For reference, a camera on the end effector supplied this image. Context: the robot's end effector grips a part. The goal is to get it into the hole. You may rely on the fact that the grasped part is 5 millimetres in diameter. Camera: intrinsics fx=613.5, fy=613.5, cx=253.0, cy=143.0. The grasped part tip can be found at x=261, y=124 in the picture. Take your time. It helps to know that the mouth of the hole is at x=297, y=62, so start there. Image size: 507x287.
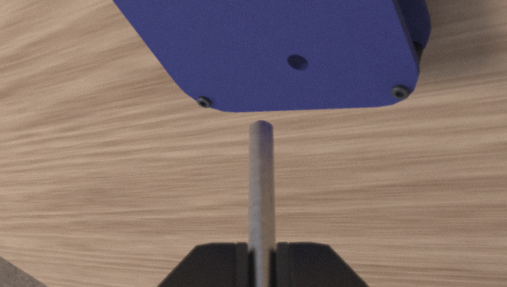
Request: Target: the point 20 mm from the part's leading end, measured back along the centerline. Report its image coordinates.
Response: x=261, y=210
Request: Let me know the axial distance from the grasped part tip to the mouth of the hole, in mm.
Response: 23.2
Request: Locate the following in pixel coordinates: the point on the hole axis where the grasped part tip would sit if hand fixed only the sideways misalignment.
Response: x=265, y=140
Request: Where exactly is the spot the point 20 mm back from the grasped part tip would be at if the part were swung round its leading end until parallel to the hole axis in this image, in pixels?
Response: x=226, y=206
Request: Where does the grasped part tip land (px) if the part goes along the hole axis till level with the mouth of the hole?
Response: x=294, y=45
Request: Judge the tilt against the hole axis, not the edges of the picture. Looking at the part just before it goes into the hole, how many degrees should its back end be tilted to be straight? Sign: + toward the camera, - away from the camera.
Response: -5.9°
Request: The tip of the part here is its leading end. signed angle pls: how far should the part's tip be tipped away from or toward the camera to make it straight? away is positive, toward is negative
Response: -5.9°
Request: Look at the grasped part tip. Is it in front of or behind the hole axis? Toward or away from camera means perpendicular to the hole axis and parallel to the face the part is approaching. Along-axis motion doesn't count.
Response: in front
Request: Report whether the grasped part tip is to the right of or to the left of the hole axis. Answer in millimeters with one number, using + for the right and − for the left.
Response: -2.2
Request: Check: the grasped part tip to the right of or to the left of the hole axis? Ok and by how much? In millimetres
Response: 2.2 mm left
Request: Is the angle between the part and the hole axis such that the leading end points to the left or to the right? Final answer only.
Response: left
